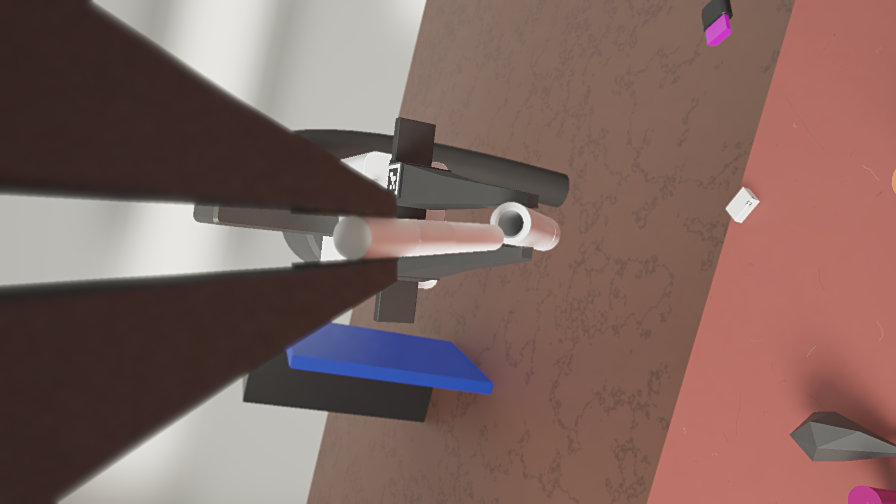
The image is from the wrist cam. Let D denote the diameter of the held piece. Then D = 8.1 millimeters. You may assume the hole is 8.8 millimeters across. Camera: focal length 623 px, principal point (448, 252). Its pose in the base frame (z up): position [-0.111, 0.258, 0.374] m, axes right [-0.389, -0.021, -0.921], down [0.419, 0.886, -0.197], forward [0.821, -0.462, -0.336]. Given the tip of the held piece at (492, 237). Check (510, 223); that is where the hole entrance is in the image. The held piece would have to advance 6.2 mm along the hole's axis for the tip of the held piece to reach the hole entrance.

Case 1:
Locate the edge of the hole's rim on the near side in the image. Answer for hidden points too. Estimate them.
(522, 226)
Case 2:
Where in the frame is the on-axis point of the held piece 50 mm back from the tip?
(434, 237)
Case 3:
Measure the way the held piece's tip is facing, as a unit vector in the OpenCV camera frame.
[0.36, -0.02, 0.93]
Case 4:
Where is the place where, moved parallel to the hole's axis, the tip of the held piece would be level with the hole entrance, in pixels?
(498, 238)
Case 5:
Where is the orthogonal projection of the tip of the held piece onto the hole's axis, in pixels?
(505, 221)
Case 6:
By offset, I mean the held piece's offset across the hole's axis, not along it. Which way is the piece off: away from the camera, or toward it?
away
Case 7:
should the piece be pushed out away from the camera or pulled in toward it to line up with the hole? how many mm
pulled in toward the camera, 2.6 mm
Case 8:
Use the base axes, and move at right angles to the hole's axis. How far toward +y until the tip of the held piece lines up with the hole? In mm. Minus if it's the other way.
-3.9
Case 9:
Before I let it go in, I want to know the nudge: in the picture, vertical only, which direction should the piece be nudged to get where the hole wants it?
Up
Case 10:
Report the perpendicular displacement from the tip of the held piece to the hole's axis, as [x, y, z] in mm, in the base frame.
[-4.6, -3.9, -2.1]
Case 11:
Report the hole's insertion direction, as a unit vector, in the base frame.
[0.65, -0.41, -0.65]
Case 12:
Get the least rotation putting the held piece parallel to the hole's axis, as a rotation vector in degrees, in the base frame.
[2, -1, 3]
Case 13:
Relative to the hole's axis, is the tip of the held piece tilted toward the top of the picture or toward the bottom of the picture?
up
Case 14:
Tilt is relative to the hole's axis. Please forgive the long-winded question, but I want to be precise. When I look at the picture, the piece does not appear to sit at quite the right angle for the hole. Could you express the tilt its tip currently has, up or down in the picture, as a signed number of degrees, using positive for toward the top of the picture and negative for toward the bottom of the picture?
+4°
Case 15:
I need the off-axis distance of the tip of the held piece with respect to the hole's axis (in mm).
6.4 mm
